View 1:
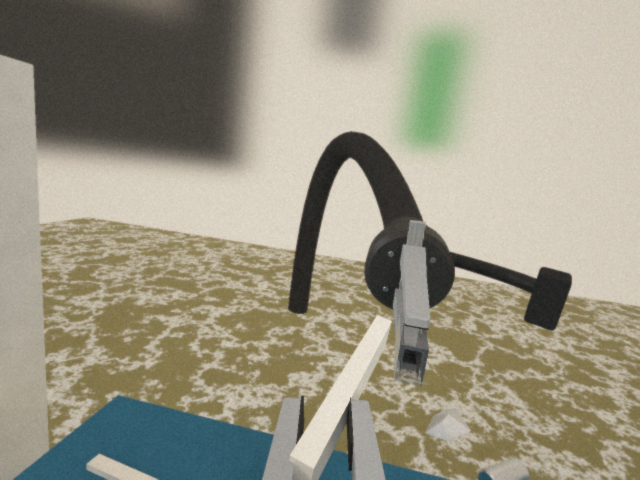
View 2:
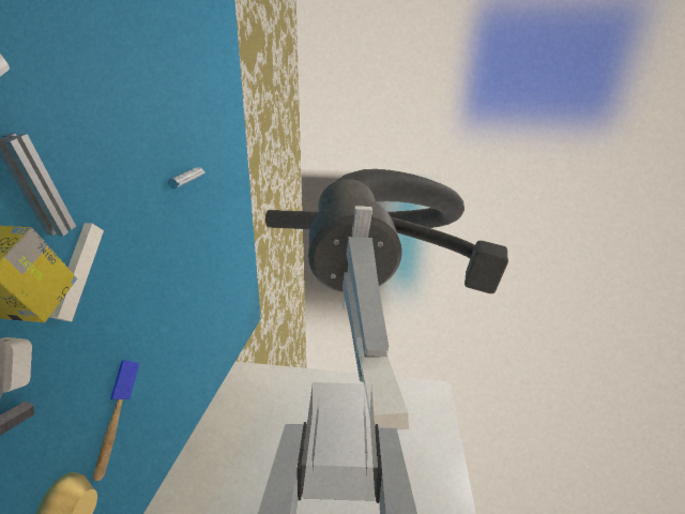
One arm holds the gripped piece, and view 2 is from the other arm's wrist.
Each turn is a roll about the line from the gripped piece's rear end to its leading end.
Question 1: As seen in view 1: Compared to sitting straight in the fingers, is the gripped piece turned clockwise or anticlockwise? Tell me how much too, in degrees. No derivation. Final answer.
8.6 deg clockwise
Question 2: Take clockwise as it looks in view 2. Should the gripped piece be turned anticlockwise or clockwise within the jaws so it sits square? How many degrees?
8.6 deg clockwise
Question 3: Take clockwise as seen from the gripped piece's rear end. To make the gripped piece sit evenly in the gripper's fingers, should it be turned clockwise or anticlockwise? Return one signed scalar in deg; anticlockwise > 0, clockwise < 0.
8.6
